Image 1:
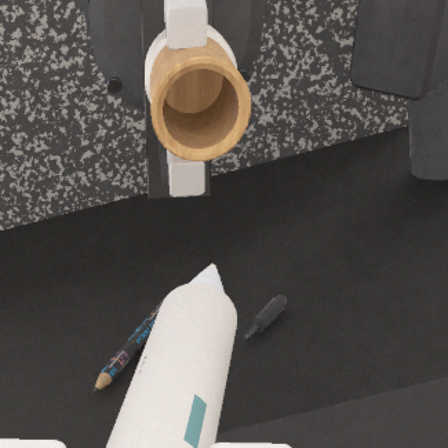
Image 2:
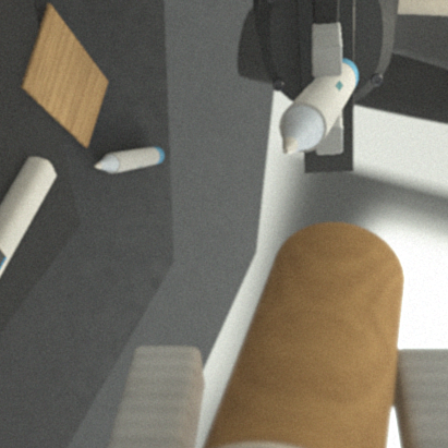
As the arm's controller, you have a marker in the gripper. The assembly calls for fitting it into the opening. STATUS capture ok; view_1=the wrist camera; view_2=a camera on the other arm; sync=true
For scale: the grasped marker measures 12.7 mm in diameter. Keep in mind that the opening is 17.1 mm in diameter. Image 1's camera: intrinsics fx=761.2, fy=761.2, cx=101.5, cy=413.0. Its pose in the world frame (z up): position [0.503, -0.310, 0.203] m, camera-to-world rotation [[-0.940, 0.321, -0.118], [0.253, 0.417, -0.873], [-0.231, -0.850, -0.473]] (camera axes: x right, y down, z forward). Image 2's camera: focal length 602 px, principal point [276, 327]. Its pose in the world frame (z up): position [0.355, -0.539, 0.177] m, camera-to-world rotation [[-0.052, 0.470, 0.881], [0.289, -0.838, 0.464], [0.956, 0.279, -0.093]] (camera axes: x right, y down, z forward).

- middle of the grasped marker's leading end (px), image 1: [212, 267]
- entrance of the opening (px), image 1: [201, 111]
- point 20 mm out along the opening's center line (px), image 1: [207, 130]
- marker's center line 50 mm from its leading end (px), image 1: [172, 409]
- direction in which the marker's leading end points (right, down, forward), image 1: [0.23, -0.53, 0.82]
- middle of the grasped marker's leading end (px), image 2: [285, 151]
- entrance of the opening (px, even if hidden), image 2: [338, 278]
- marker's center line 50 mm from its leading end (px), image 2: [319, 105]
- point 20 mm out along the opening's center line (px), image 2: [352, 215]
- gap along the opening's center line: 46 mm
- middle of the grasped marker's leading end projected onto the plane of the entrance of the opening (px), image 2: [230, 268]
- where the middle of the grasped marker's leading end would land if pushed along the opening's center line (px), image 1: [198, 195]
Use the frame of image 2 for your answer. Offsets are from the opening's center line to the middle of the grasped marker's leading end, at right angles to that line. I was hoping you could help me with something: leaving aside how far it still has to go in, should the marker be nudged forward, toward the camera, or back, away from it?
forward
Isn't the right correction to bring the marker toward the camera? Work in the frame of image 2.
Yes
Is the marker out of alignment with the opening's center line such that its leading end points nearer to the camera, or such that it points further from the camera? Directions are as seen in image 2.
nearer
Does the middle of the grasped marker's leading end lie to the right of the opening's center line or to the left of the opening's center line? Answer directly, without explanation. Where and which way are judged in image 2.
left
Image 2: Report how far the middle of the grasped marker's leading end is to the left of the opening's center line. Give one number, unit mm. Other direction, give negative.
18
